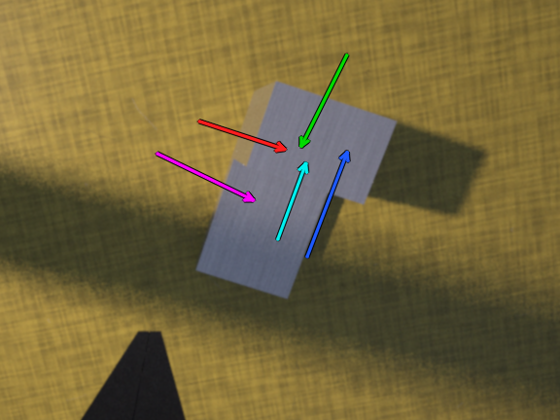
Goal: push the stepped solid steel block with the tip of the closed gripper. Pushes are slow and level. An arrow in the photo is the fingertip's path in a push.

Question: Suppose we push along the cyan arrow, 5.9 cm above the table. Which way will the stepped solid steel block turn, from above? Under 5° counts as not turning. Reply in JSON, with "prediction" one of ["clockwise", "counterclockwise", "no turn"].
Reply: {"prediction": "no turn"}

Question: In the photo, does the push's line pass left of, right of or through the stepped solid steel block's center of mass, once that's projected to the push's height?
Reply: Through it

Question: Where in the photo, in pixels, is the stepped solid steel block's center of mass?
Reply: (291, 165)

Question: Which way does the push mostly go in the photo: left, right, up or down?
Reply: up

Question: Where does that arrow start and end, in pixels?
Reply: From (277, 239) to (305, 163)
